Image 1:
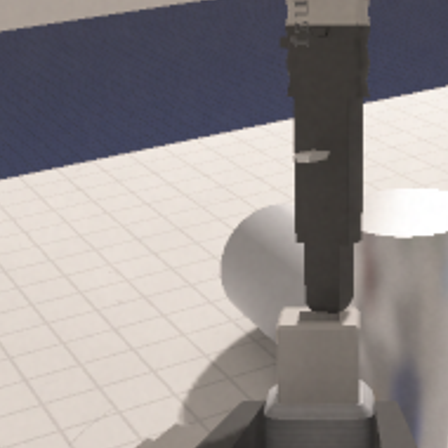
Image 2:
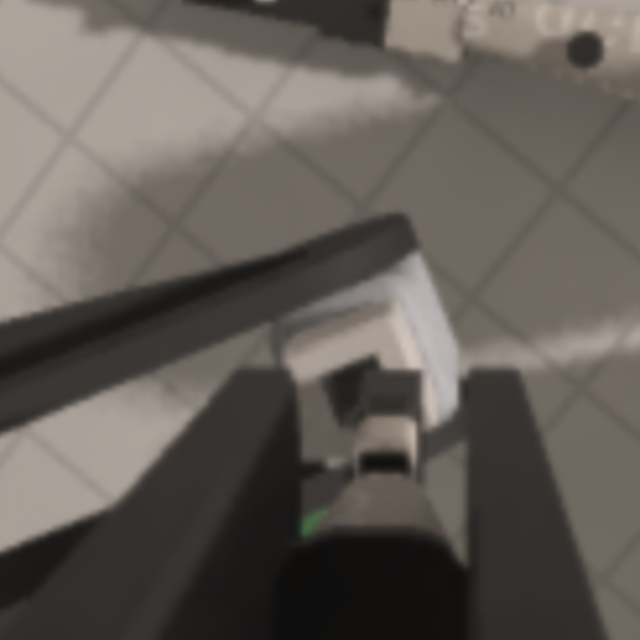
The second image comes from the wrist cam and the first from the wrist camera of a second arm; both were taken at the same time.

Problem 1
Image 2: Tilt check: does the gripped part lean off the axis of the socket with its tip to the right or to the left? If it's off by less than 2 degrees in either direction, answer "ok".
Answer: ok
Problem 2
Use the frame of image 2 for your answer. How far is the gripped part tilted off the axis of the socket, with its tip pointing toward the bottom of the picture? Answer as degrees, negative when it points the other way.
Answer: 0
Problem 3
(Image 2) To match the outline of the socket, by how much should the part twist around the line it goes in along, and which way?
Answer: Anticlockwise, 22°.
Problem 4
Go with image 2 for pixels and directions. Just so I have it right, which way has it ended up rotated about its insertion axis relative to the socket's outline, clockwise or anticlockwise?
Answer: Clockwise
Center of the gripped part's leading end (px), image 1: (329, 309)
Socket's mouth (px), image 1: (319, 316)
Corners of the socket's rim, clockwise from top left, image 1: (299, 311), (339, 311), (339, 321), (297, 321)
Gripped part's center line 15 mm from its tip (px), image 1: (328, 164)
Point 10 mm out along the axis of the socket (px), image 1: (317, 219)
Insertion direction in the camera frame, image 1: [0.00, 0.94, 0.35]
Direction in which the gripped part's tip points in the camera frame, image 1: [0.00, 0.94, 0.35]
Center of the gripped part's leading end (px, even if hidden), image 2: (396, 394)
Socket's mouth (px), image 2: (358, 392)
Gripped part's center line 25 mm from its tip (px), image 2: (388, 474)
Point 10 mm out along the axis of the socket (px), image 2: (352, 421)
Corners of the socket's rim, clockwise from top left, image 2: (317, 375), (376, 352), (399, 409), (341, 432)
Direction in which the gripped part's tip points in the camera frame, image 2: [-0.01, -0.20, 0.98]
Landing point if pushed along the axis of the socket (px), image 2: (396, 394)
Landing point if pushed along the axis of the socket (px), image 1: (329, 311)
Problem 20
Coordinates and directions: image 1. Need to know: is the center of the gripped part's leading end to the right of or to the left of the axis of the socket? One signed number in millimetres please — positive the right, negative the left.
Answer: 1.1
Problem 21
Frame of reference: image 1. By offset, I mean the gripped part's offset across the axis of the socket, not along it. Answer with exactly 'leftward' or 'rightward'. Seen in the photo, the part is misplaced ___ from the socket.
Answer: rightward
